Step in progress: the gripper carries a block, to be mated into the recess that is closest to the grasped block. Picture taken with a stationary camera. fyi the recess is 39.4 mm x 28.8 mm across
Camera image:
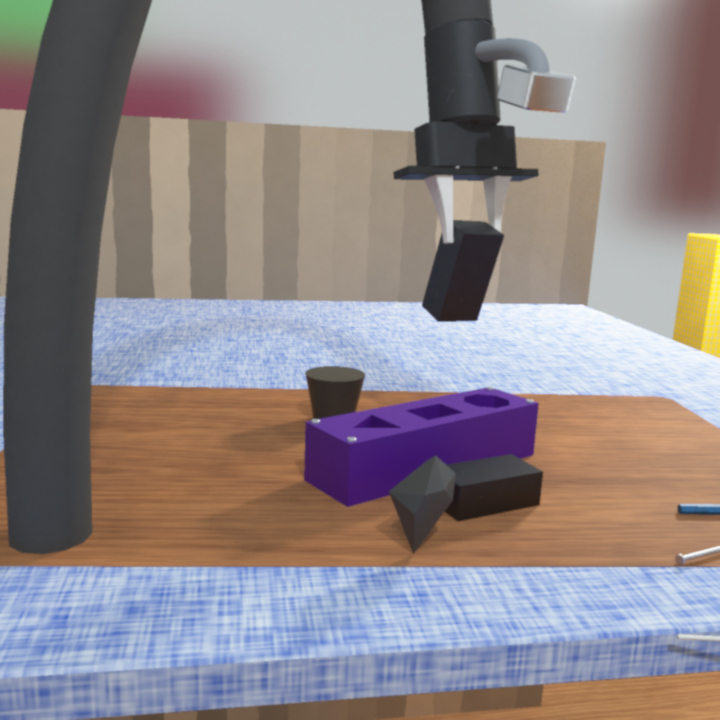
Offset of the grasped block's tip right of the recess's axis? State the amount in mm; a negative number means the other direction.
6.4
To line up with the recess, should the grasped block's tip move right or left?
Left
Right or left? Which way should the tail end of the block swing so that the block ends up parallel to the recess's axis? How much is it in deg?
Left, 11°
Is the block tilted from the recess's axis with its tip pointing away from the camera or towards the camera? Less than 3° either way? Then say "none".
Away
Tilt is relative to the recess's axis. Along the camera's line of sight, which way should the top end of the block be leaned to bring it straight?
Away from the camera
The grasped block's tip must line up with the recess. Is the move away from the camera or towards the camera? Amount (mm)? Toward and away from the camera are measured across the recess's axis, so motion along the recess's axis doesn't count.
Unclear from this view: probably between 16.0 mm towards and 4.0 mm towards. A closer look or another angle would help.
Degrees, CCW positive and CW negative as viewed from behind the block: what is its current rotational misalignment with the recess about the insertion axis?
-10°
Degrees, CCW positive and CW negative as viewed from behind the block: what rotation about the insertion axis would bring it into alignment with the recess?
10°
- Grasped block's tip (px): [449, 314]
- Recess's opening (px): [434, 411]
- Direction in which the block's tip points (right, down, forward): [-0.21, 0.85, 0.48]
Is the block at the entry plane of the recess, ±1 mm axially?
No
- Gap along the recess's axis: 79.4 mm
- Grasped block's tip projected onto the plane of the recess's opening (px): [442, 408]
